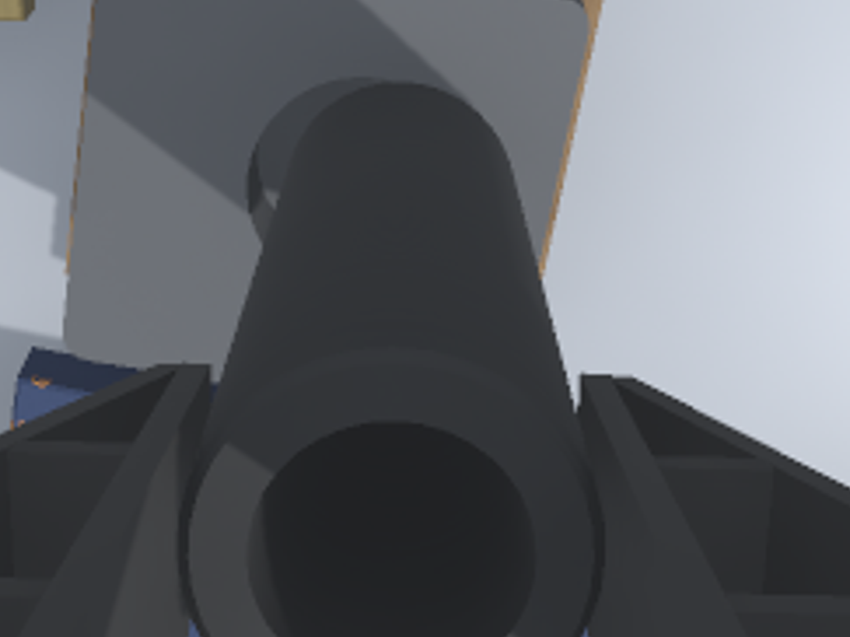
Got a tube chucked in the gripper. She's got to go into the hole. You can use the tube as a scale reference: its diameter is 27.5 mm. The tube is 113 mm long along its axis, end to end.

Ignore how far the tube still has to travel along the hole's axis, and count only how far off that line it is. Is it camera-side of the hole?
Yes.

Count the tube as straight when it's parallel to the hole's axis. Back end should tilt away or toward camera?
away

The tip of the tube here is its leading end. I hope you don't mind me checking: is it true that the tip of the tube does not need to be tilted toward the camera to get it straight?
No

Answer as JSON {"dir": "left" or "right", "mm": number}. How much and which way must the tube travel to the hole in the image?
{"dir": "left", "mm": 4.3}
